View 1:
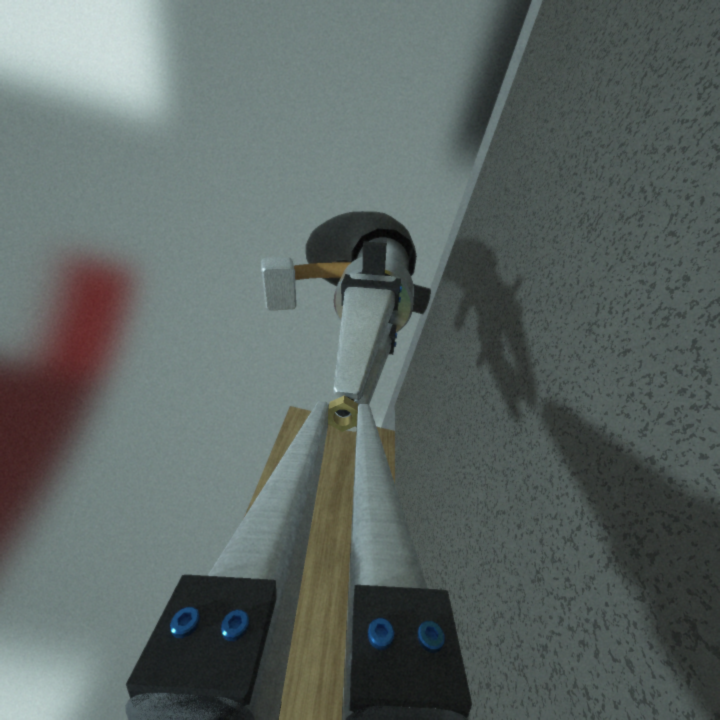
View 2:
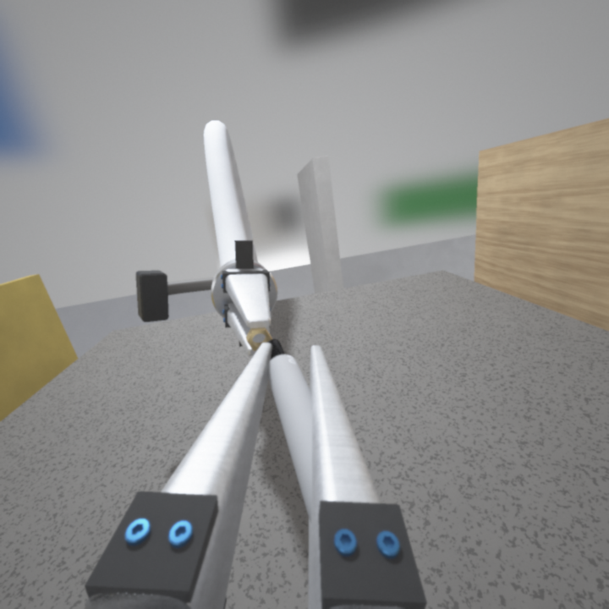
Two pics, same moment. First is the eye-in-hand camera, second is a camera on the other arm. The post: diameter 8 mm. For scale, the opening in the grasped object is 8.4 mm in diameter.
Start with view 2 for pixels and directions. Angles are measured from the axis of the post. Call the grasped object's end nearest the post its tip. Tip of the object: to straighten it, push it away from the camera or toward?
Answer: Away
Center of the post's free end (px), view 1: (342, 410)
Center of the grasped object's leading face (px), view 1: (343, 409)
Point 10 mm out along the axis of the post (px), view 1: (338, 420)
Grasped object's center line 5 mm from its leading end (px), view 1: (342, 415)
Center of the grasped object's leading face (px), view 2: (259, 340)
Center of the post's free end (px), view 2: (273, 344)
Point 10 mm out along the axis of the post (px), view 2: (270, 336)
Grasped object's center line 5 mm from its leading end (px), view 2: (258, 337)
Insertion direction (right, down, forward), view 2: [0.28, 0.37, -0.89]
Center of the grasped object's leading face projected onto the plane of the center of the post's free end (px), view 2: (262, 349)
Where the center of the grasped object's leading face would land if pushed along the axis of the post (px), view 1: (347, 399)
